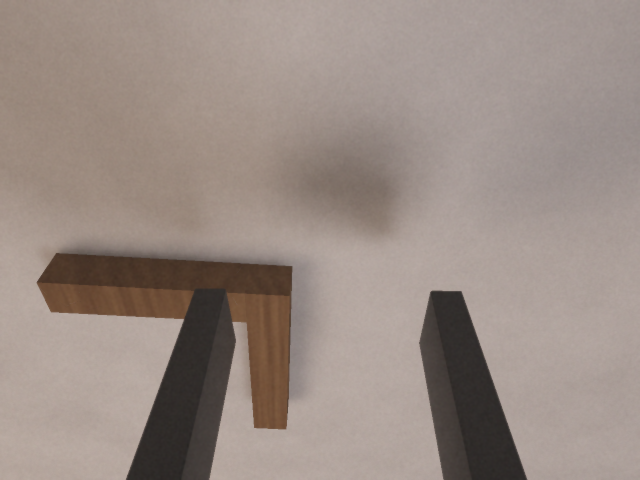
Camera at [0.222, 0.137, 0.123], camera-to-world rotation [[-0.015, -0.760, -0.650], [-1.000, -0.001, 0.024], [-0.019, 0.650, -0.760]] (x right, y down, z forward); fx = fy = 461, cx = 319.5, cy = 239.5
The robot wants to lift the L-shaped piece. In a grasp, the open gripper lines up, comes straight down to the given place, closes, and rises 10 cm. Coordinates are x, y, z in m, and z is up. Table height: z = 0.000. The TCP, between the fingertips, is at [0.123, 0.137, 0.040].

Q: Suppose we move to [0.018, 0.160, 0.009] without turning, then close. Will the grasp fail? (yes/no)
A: no

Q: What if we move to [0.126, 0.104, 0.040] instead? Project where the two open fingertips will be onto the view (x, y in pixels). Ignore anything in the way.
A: [351, 311] and [549, 313]

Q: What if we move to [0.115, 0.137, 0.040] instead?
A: [235, 336] and [420, 338]

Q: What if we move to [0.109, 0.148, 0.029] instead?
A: [210, 317] and [379, 318]

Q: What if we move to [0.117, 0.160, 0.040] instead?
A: [156, 329] and [342, 331]

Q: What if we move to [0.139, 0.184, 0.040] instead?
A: [42, 275] and [249, 277]

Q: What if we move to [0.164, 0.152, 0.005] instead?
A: [180, 123] and [372, 124]

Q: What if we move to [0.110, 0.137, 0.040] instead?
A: [237, 346] and [418, 348]
